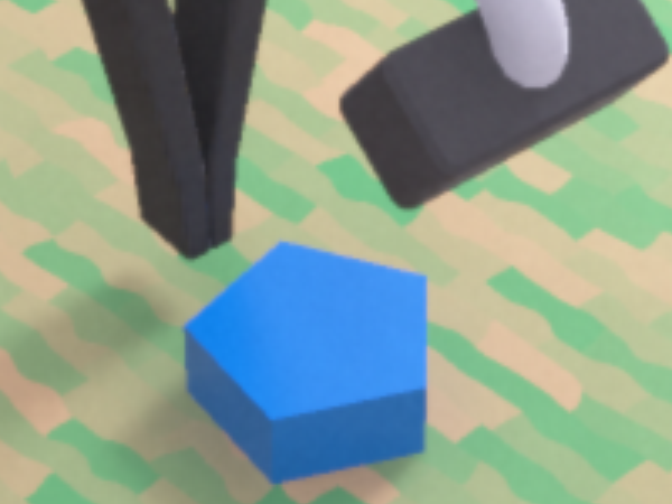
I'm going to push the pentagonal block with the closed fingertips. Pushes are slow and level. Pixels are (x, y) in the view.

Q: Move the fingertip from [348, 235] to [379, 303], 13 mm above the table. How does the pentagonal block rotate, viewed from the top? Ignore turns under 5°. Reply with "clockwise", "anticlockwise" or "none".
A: clockwise
